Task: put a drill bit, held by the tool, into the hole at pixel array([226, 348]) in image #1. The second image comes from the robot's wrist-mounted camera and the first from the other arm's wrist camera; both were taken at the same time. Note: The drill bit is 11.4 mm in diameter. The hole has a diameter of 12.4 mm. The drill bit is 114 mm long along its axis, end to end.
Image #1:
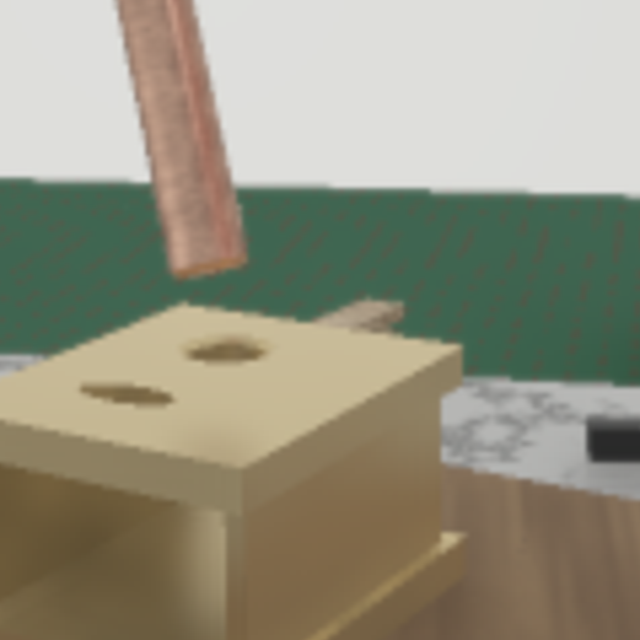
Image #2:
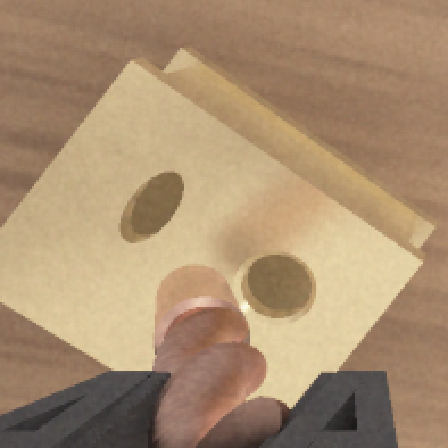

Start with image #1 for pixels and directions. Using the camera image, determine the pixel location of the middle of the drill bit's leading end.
(211, 272)

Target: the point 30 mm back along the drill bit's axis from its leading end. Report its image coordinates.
(168, 67)

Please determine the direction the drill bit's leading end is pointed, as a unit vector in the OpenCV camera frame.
[0.20, 0.95, -0.22]

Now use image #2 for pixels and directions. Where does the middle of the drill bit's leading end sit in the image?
(194, 297)

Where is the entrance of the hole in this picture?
(275, 288)

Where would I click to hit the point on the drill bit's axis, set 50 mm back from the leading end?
(202, 339)

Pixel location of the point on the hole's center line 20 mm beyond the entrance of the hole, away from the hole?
(248, 322)

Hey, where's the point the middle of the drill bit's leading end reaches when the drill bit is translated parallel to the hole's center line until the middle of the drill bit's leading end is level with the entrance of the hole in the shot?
(216, 274)

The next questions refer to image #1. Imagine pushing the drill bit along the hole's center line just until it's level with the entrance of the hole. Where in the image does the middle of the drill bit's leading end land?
(213, 369)

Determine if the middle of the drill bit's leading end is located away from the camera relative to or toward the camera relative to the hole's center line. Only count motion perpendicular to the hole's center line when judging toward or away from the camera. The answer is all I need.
Toward

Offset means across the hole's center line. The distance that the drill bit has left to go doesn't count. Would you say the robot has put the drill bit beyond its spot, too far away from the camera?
No

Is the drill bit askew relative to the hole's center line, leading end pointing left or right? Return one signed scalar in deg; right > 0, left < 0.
11

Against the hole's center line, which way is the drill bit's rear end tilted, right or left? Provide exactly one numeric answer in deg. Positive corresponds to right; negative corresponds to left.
-11

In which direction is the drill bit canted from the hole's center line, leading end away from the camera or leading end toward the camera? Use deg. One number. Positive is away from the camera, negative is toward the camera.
-16

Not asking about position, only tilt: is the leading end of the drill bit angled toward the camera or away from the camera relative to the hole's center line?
Toward

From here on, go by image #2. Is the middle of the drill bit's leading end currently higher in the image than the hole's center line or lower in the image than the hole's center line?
Higher

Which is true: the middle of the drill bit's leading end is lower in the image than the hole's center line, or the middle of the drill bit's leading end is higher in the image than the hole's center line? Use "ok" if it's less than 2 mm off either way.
Higher

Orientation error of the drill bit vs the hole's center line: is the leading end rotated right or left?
Left

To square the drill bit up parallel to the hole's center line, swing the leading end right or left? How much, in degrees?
Right, 17°
